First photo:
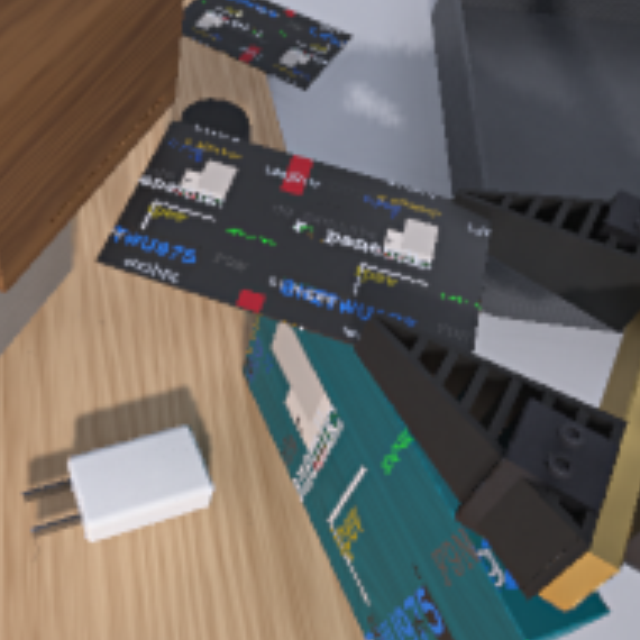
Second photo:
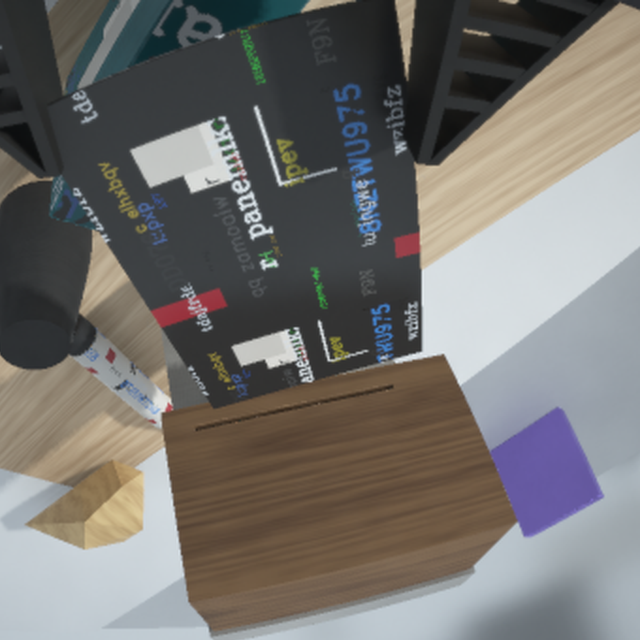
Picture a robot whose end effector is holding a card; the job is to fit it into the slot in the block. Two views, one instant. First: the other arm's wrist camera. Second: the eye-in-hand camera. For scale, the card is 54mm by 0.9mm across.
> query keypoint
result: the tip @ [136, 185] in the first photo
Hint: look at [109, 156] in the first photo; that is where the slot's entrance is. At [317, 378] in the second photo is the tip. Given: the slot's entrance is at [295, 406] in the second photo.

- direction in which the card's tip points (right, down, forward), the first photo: [-0.93, -0.31, 0.18]
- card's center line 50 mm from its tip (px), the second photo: [269, 226]
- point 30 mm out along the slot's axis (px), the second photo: [293, 332]
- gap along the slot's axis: 11.6 mm
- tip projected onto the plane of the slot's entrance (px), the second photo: [316, 404]
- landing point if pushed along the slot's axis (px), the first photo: [97, 167]

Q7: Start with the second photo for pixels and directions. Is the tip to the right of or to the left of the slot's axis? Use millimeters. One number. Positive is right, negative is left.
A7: 5.6

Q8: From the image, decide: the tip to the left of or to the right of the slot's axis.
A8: right

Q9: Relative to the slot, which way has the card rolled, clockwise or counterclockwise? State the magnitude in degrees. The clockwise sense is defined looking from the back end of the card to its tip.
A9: clockwise, 3°

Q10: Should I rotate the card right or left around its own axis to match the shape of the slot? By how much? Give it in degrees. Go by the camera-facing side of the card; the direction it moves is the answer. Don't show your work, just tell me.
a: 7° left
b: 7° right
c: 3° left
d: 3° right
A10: d

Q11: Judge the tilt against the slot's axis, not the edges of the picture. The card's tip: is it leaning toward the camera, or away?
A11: away

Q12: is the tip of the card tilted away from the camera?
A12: yes

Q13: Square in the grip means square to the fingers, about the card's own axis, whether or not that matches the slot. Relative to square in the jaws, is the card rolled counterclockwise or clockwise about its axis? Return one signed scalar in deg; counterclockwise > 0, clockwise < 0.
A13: 8

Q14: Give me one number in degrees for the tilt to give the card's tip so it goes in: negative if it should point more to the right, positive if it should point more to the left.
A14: +10°
